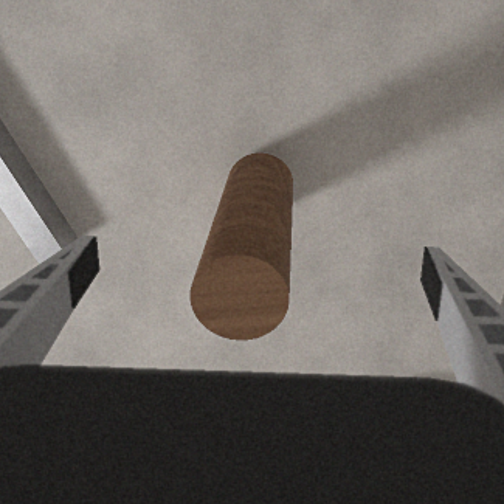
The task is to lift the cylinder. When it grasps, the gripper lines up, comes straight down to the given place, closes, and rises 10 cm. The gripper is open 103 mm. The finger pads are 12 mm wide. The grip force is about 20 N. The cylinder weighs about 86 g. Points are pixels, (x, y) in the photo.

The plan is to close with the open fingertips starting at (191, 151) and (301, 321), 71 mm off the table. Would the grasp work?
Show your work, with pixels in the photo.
Way in: clear.
The fingers overlap it by 48 mm from their tips.
Width at the pads: 38 mm
Once gripped, the pads press on it head-on.
Weight: about 86 g
Center of mass: (252, 229), 1 mm horizontally from the middle of where it's gripped
The pads can hold that.
Answer: Yes
